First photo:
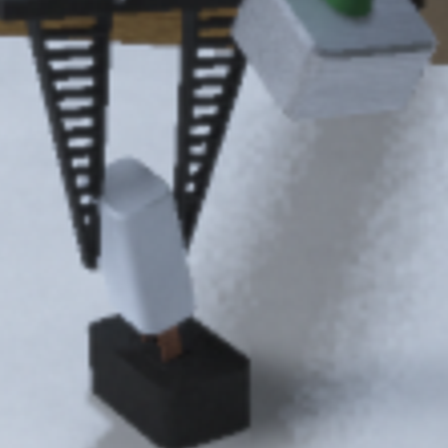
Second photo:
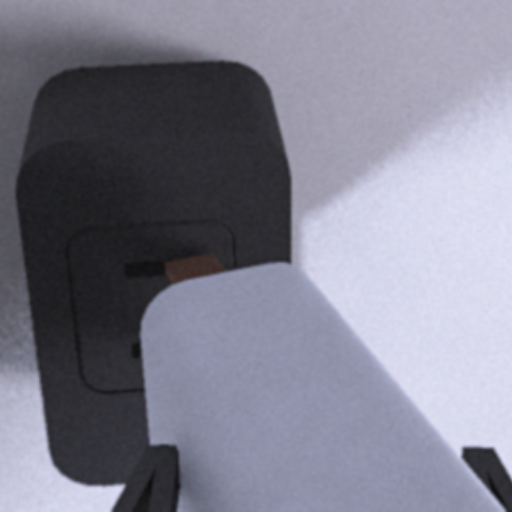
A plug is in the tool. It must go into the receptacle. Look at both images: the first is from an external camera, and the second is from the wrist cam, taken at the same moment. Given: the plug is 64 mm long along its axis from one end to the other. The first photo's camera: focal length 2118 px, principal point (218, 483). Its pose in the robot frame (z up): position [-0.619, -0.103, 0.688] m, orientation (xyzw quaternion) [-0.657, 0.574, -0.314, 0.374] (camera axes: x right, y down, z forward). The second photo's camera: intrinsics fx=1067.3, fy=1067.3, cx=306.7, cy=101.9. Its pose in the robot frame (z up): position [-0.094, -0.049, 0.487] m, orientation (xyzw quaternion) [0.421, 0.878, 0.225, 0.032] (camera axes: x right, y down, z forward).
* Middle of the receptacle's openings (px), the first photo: (173, 346)
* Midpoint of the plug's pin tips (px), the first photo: (162, 347)
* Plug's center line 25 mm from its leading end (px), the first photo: (148, 286)
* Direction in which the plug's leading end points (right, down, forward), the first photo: [0.16, 0.71, 0.69]
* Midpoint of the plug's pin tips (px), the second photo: (191, 305)
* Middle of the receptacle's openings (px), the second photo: (155, 309)
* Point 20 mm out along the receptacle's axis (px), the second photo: (156, 414)
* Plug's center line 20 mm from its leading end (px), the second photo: (239, 387)
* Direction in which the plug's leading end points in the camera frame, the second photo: [-0.36, -0.29, 0.88]
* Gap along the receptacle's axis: 1.6 mm
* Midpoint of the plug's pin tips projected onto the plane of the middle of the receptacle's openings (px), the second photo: (191, 298)
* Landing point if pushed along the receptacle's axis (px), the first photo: (163, 351)

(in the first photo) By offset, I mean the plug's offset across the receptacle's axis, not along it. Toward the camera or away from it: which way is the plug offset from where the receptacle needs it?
Toward

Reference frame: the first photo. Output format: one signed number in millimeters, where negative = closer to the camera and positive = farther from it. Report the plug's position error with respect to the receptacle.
-3.5

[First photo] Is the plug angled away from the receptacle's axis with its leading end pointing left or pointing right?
Right

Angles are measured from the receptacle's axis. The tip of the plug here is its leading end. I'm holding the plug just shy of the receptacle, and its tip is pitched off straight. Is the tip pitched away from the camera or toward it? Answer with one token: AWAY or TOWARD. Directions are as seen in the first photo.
AWAY

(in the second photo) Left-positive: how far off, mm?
-4.7 mm

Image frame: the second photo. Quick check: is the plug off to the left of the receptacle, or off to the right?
It's off to the right.
